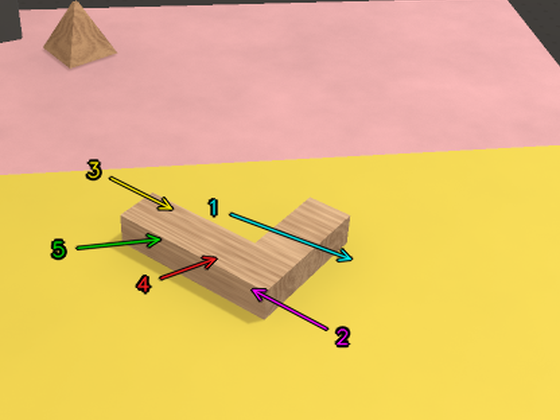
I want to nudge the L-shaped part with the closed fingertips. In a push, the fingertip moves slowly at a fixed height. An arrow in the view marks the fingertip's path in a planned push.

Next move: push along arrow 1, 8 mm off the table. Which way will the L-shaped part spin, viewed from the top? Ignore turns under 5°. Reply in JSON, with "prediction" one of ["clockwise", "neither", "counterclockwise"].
{"prediction": "clockwise"}
